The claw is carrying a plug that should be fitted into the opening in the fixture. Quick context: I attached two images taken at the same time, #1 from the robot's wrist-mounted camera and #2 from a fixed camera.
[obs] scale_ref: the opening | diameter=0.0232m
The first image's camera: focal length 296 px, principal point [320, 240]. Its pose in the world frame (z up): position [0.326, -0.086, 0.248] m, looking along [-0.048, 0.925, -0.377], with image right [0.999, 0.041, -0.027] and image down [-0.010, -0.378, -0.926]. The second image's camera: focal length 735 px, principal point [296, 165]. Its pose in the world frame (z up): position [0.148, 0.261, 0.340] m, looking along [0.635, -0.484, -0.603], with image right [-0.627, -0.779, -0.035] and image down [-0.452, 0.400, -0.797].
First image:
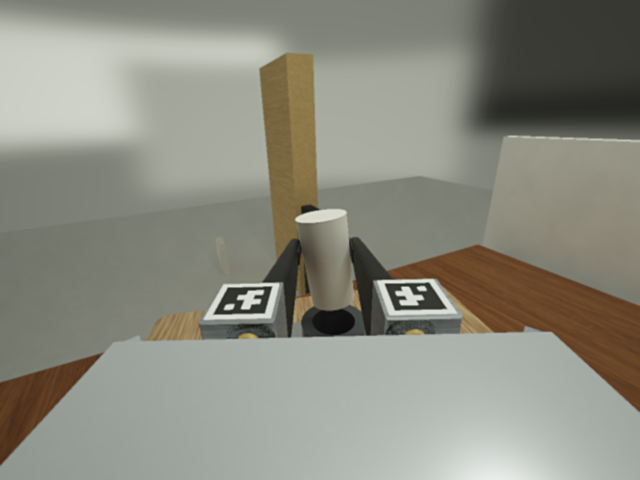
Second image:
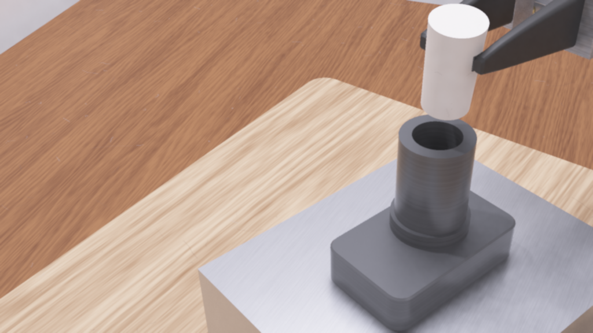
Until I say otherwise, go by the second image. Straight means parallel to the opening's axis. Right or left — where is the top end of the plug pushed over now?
It is pushed over to the right.

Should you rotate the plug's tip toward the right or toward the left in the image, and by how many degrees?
Toward the right, 2°

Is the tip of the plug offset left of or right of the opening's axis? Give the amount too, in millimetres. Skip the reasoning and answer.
right, 1.9 mm

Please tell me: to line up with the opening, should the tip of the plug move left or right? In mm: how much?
left, 1.9 mm

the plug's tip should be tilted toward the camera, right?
yes

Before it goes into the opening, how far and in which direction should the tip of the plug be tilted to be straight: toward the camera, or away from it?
8° toward the camera

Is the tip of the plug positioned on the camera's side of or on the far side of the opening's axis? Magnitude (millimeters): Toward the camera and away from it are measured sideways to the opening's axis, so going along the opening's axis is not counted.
far side, 2.2 mm
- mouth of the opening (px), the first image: [333, 320]
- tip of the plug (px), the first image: [333, 299]
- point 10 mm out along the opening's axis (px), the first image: [333, 304]
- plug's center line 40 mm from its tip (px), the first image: [322, 223]
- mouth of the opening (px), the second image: [437, 135]
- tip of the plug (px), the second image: [445, 104]
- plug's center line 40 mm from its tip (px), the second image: [457, 28]
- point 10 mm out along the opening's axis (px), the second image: [439, 116]
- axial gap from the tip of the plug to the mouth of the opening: 15.5 mm
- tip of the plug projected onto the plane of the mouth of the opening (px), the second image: [442, 133]
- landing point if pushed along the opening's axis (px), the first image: [333, 324]
